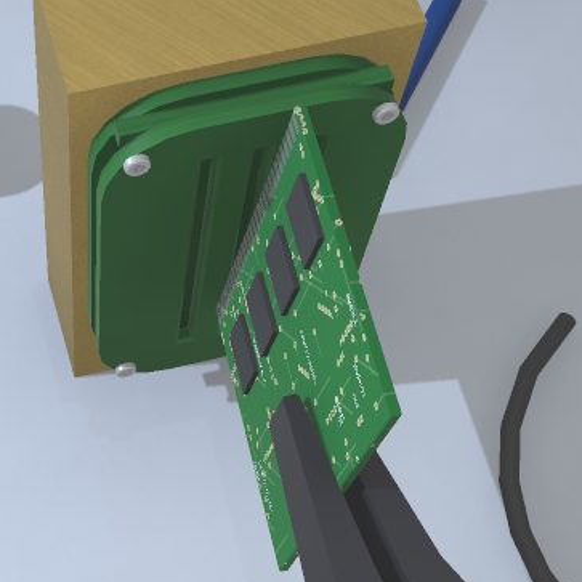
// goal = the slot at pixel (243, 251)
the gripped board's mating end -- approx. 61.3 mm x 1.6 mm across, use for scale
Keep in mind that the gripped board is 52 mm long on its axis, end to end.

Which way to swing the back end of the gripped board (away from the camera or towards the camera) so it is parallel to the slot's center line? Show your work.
If it were straight, the gripped board would be seen about 61° from end-on
It's seen about 59° from end-on
Its back end leans 61 - 59 = 2° towards the camera, so its leading end points away from the camera
=> away
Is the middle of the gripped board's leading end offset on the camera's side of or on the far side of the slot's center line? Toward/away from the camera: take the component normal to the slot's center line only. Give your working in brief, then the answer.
Leading end at (255, 217), slot at (243, 251)
Gap along the axis ≈ 0.4 mm
Pushed straight in, it lands at (254, 215)
Its miss has a component of 29.5 px towards the camera
Scale that way ≈ 2.72 px/mm
Offset = 29.5 / 2.72 = 10.8 mm
=> camera's side
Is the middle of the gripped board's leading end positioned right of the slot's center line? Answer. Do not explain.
yes
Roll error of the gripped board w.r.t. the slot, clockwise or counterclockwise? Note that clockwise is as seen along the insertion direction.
clockwise
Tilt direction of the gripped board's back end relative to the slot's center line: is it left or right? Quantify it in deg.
4 deg left
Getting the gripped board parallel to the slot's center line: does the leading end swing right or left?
left
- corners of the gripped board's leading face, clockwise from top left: (293, 108), (303, 107), (224, 305), (216, 306)
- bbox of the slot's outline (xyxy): [221, 148, 271, 332]
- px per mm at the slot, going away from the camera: 2.6
